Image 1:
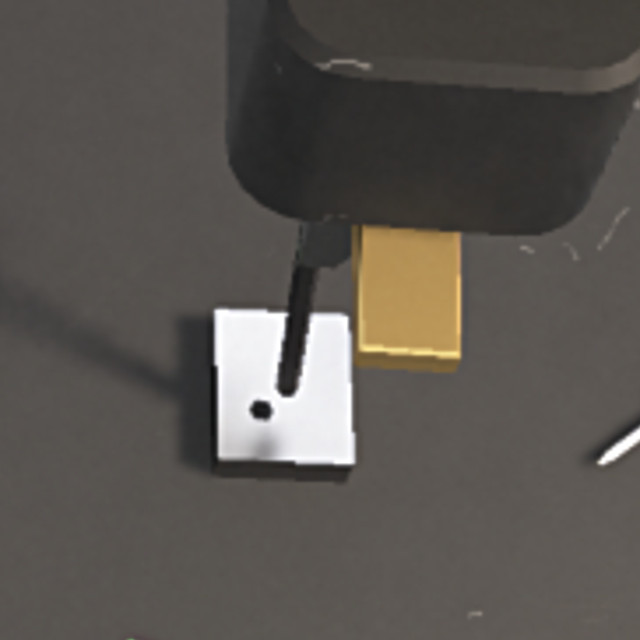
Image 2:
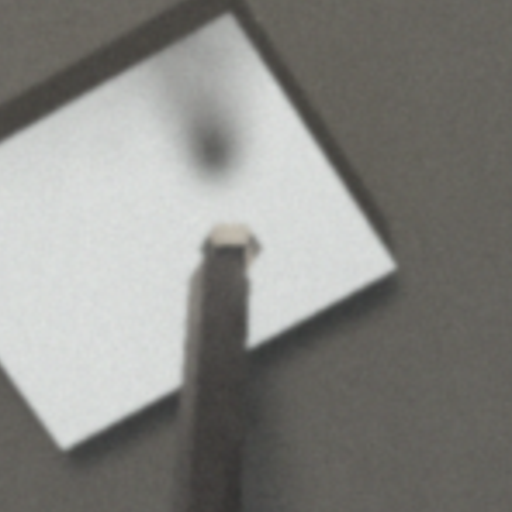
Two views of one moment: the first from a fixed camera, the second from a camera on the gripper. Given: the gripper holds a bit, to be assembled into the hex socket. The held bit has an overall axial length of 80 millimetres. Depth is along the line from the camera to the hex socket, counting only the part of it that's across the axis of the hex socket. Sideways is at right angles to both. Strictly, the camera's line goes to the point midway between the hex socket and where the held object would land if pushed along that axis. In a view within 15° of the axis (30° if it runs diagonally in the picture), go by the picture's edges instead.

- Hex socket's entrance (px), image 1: [261, 410]
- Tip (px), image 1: [287, 388]
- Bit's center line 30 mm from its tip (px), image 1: [301, 297]
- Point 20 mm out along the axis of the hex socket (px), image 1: [278, 361]
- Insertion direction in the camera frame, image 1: [-0.03, 0.45, 0.89]
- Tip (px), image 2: [219, 277]
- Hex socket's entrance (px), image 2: [230, 248]
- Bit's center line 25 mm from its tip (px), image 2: [207, 486]
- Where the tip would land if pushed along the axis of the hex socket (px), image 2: [217, 214]
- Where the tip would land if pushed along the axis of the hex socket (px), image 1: [278, 414]
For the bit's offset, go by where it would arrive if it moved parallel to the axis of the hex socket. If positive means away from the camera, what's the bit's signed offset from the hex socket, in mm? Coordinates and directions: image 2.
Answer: -2.9 mm
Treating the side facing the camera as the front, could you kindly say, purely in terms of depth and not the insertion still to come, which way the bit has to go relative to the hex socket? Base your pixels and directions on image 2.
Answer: Toward the back
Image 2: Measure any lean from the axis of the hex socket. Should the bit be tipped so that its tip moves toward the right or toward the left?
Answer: Its tip should move toward the left.
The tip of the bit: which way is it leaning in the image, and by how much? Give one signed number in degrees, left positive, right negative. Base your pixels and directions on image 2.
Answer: -3°
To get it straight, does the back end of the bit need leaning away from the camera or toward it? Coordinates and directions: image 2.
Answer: Toward the camera
